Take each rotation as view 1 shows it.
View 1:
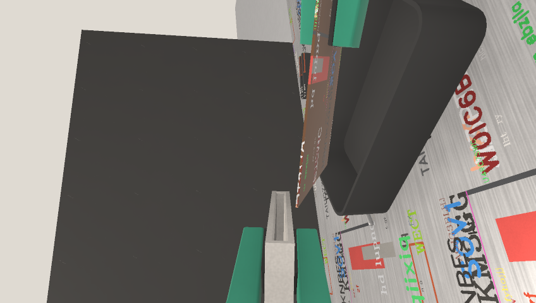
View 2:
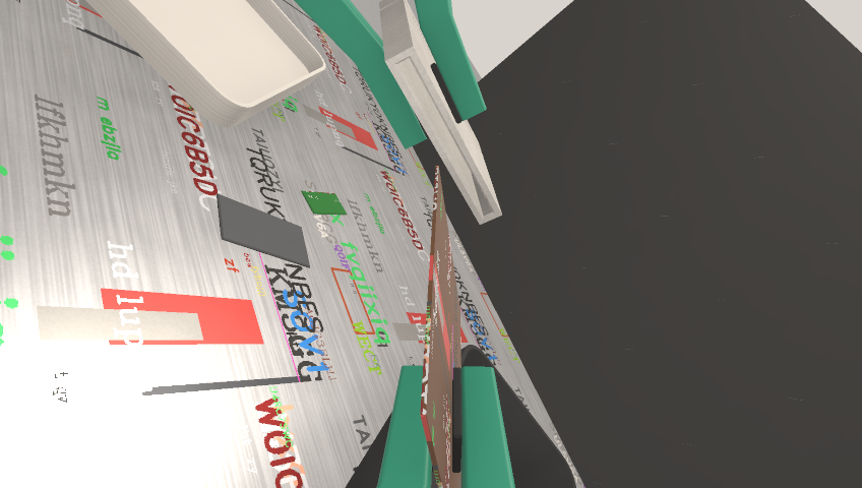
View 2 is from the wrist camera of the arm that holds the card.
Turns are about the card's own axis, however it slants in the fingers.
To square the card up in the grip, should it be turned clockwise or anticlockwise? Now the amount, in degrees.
clockwise, 7.7°
